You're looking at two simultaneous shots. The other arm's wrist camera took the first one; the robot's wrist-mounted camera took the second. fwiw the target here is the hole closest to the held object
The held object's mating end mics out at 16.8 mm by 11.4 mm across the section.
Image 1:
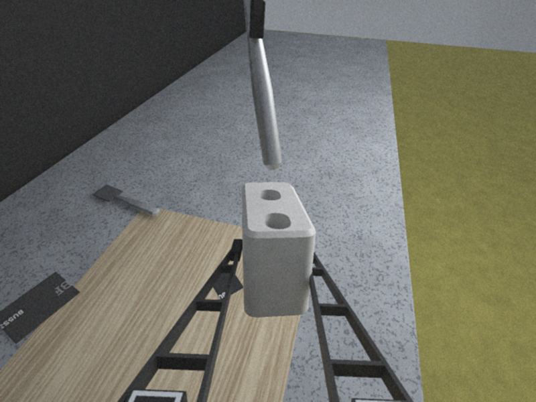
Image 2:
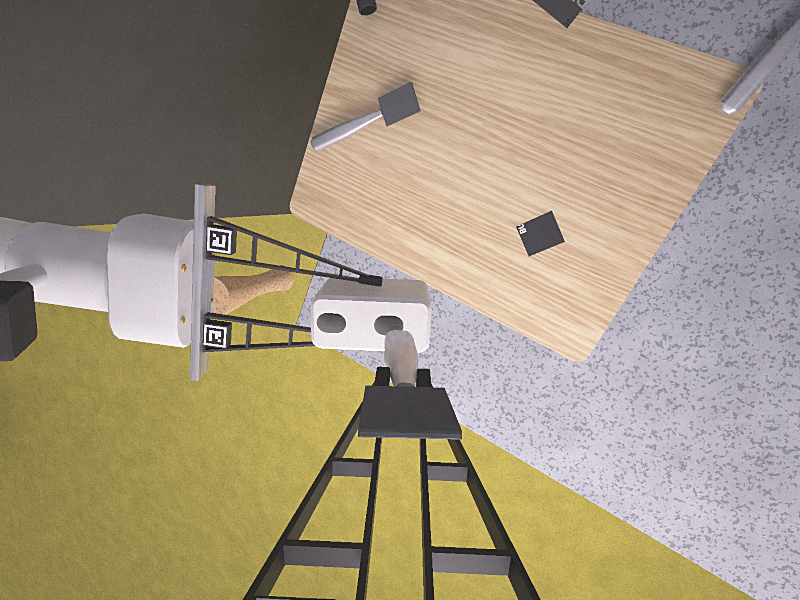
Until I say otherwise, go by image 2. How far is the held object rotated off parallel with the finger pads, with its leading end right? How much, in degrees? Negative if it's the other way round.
-3

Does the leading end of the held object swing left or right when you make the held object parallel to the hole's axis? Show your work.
Leading end at [399, 338]
50 mm back along its center line: [401, 360]
If it were straight, that would be at [396, 377]
The difference has a component of 3.5 px right
At about 2.09 px/mm, that's 3.5 / 2.09 = 1.7 mm
Its rear end leans asin(1.7 / 50) = 2° that way, so its leading end points left
Final answer: right

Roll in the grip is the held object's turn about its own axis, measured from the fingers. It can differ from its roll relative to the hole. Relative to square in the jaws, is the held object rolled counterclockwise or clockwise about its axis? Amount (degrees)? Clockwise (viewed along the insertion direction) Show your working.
Across its leading end, its midline runs from [390, 338] to [407, 338]
Square in the fingers, that would run from [390, 338] to [407, 338]
So it's rolled about 0°
Final answer: 0°

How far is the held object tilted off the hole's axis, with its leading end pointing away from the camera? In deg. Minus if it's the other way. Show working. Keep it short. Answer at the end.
Leading end at [399, 338]
50 mm back along its center line: [401, 360]
If it were straight, that would be at [396, 377]
The difference has a component of 16.3 px towards the camera
At about 1.91 px/mm, that's 16.3 / 1.91 = 8.5 mm
Its rear end leans asin(8.5 / 50) = 10° that way, so its leading end points away from the camera
Final answer: 10

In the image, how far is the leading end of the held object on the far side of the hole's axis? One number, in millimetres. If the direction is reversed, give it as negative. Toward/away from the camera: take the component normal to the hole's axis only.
1.7

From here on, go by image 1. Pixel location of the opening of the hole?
[270, 194]

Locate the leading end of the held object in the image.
[273, 167]

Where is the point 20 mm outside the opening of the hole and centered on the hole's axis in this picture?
[271, 163]

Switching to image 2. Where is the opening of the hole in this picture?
[388, 325]

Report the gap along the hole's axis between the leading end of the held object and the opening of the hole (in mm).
15.5 mm

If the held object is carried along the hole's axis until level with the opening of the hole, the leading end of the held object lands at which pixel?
[399, 329]

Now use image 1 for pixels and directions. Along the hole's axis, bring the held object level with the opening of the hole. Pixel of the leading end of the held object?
[272, 190]

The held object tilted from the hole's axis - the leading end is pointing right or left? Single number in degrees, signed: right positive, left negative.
10

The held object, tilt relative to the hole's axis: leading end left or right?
right
